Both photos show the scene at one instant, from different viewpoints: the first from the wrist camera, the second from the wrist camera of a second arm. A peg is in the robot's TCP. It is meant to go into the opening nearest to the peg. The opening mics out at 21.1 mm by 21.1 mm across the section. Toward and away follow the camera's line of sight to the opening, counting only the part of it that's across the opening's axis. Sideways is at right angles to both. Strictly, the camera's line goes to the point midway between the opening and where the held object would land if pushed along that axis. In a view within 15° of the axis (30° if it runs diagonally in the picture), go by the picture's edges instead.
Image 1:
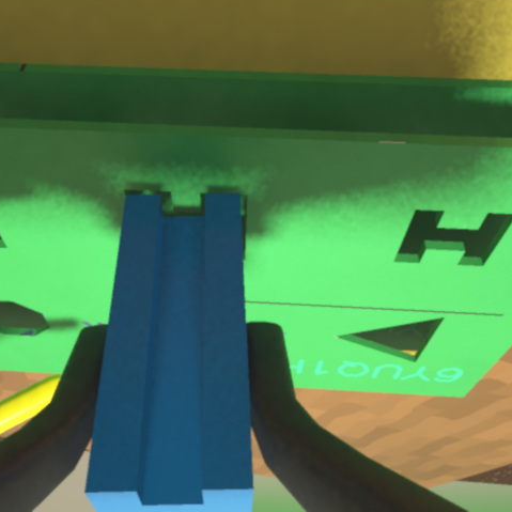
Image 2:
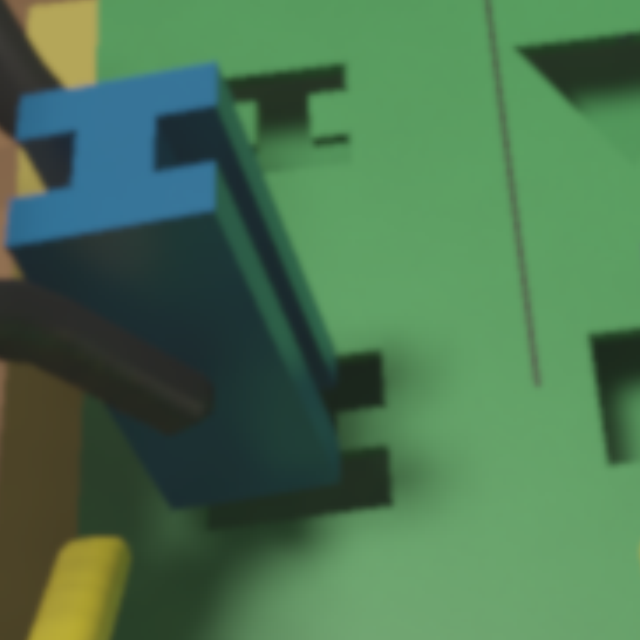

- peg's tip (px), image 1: (186, 229)
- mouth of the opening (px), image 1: (189, 227)
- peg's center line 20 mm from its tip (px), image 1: (182, 333)
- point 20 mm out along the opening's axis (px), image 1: (176, 328)
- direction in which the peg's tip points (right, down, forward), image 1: [-0.02, -0.73, 0.68]
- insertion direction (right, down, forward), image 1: [0.06, -0.78, 0.62]
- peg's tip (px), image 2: (255, 426)
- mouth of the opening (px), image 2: (295, 437)
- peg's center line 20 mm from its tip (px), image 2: (199, 317)
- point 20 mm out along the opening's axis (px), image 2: (257, 340)
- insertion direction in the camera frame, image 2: [0.05, 0.51, 0.86]
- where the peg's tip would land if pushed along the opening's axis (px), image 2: (261, 441)
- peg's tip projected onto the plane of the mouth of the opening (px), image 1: (188, 215)

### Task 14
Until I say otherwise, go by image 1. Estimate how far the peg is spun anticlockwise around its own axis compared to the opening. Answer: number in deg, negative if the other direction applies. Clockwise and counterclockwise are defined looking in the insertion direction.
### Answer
0

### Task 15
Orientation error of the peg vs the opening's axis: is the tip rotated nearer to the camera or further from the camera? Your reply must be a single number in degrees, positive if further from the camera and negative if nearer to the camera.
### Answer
5

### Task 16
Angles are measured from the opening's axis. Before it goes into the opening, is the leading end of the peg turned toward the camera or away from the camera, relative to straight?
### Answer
away

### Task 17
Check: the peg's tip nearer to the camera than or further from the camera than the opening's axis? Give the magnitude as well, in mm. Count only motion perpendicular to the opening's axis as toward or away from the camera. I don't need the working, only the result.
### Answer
nearer, 4 mm

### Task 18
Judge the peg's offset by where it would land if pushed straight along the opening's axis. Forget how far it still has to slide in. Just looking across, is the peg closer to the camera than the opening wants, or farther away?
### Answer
closer

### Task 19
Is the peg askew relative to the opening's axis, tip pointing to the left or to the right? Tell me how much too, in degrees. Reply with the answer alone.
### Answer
left, 4°

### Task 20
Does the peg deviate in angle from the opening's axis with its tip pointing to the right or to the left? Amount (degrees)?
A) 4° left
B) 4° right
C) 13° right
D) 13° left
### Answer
A
